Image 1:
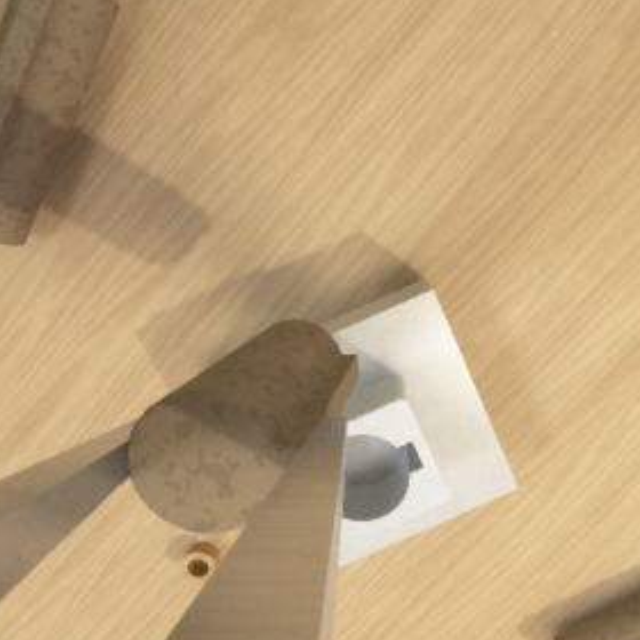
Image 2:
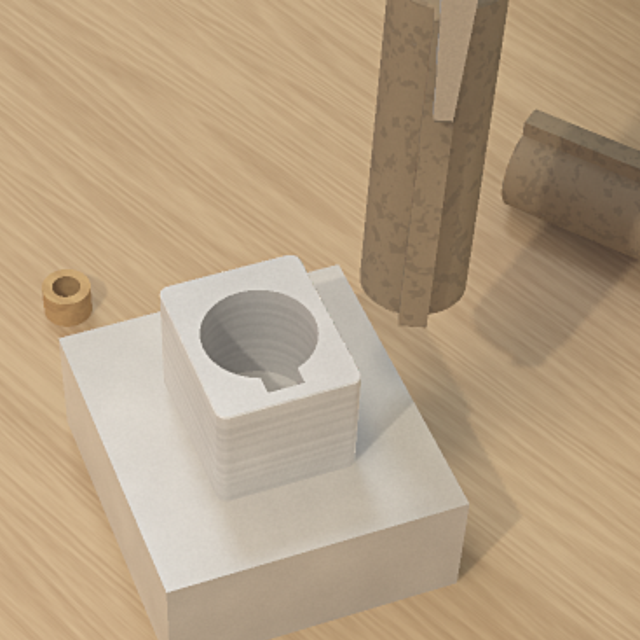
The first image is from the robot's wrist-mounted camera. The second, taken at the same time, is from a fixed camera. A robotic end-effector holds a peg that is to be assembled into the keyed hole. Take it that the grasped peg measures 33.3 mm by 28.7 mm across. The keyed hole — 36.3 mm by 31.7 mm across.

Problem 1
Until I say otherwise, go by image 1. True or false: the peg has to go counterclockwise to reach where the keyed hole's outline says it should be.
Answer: True.

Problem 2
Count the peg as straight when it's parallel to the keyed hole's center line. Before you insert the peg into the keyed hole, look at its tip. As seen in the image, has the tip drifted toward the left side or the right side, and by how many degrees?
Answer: The right side, 6 degrees

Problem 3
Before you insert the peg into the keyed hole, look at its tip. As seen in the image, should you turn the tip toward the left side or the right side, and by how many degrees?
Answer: The left side, 6 degrees

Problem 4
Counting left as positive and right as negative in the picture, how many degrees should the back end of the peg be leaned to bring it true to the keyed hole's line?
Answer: -6°

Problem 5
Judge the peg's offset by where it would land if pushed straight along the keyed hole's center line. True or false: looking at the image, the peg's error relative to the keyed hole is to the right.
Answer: False

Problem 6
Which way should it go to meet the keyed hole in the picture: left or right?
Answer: Right

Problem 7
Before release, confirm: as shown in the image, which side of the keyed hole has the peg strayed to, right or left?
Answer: Left

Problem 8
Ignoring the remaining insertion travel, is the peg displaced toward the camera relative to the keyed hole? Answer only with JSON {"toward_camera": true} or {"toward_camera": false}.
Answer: {"toward_camera": true}

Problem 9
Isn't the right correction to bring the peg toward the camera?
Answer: No
